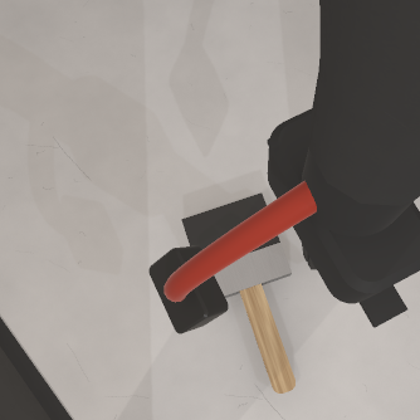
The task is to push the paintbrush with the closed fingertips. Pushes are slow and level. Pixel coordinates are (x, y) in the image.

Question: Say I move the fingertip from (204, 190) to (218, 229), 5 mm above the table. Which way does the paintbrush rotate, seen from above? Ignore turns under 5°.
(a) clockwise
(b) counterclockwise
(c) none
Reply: c
